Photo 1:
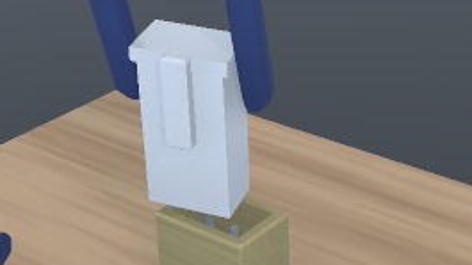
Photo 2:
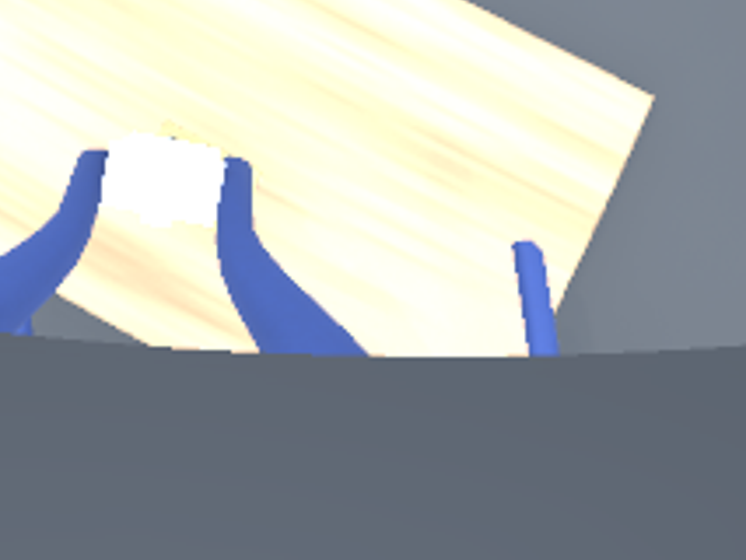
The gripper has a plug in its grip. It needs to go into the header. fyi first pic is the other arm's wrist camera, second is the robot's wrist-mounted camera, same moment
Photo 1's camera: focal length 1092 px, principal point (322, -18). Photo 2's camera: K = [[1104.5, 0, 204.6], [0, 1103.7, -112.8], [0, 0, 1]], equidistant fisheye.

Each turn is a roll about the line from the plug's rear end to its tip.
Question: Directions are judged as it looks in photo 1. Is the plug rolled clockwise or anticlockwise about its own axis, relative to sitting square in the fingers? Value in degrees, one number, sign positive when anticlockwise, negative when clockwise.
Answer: -8
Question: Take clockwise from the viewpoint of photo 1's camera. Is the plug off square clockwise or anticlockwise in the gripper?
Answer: clockwise
